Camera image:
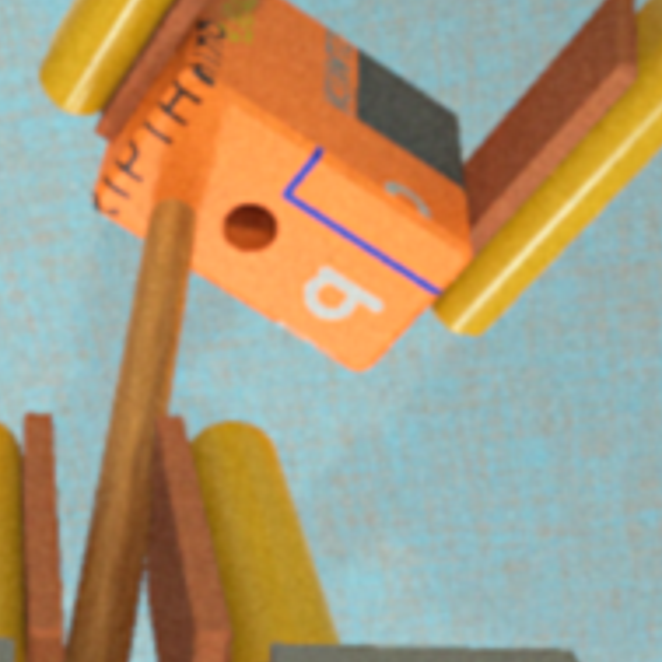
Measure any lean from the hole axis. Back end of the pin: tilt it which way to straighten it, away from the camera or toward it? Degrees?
Toward the camera, 5°
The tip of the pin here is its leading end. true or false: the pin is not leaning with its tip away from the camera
true
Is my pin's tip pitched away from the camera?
No.
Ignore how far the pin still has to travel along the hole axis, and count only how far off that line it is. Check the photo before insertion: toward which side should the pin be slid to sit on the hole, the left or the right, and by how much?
The right, 8 mm
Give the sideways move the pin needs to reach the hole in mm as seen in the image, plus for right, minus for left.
+8 mm
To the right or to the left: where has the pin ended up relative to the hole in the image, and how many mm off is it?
To the left, 8 mm
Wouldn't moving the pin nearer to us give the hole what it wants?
No
